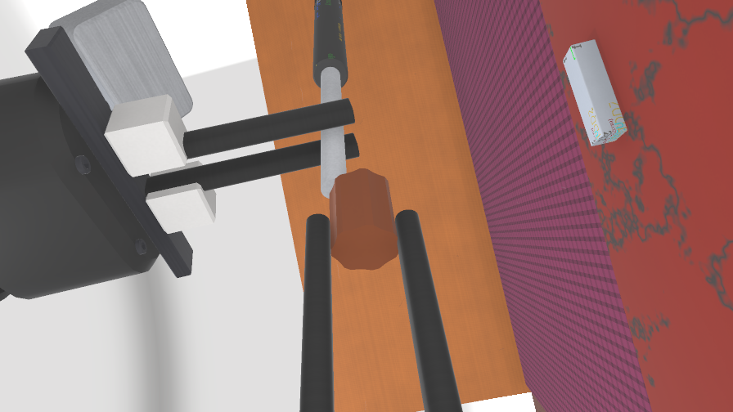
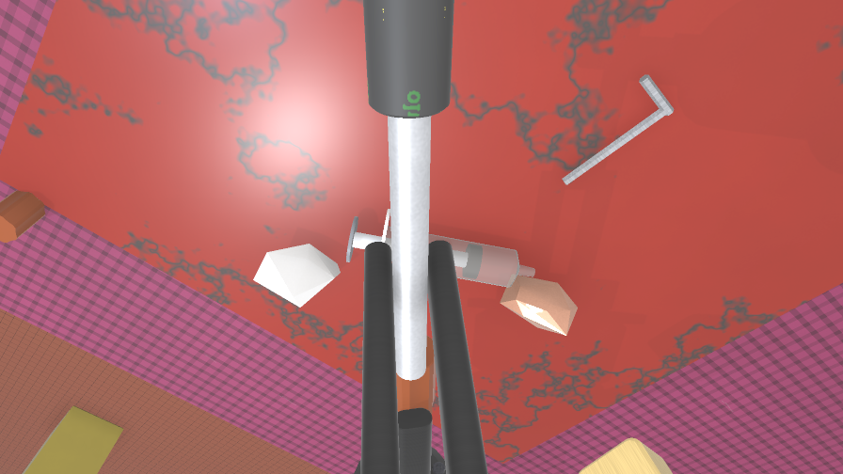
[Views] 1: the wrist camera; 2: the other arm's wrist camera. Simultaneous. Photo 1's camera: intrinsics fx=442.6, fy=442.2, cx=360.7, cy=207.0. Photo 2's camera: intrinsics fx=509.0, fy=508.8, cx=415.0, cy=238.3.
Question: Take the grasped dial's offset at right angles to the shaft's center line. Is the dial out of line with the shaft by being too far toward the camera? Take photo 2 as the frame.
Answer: No
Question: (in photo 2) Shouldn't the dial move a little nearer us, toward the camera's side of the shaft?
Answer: Yes
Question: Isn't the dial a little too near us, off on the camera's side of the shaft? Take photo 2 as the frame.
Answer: No
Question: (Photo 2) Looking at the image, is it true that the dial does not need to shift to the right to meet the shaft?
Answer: No
